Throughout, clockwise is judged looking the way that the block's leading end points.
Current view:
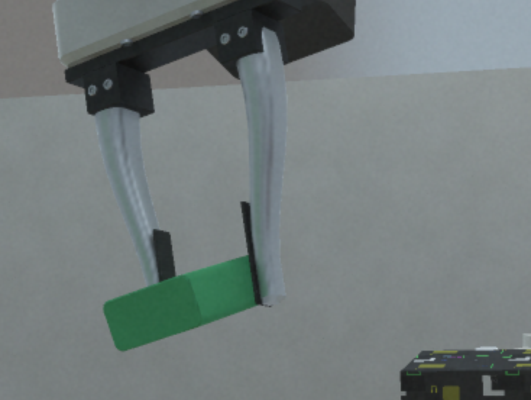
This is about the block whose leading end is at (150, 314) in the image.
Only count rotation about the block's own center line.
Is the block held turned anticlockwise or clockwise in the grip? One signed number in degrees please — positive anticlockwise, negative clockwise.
-3
